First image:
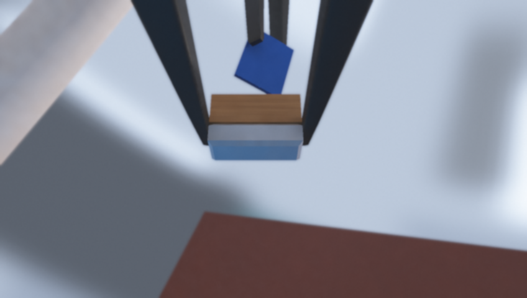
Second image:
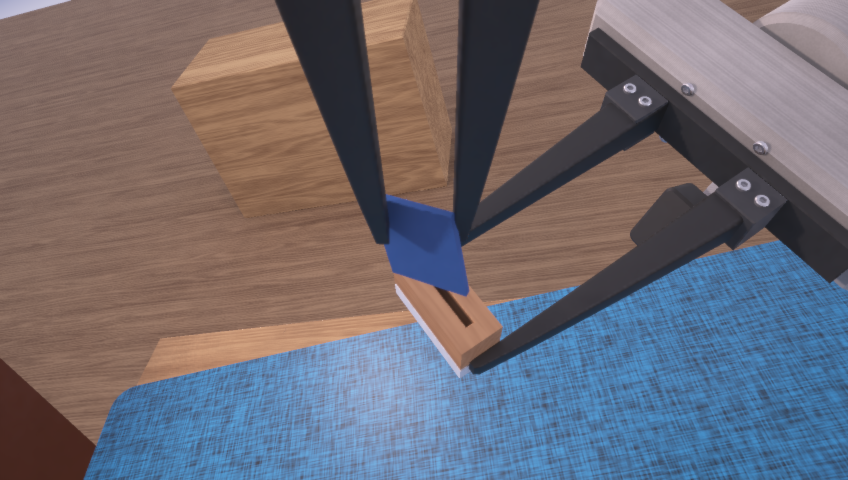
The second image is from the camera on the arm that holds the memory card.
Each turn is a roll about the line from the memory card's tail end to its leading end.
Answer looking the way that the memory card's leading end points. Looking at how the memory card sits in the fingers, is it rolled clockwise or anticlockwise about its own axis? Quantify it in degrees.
29 degrees clockwise
